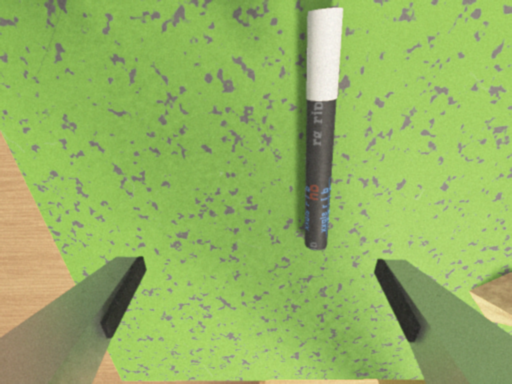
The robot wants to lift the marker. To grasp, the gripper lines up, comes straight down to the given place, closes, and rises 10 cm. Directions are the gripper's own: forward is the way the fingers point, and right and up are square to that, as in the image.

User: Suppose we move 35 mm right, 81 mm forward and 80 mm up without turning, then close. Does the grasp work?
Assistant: Yes
